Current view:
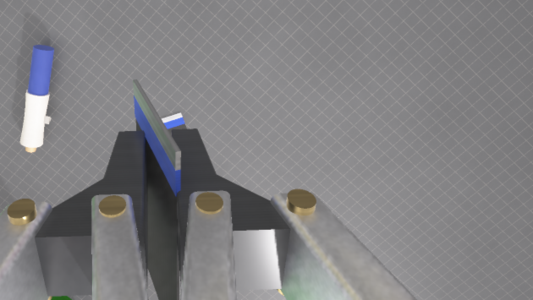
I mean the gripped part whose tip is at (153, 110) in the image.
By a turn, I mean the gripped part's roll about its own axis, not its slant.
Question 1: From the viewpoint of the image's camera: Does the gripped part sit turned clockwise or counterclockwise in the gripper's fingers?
Counterclockwise
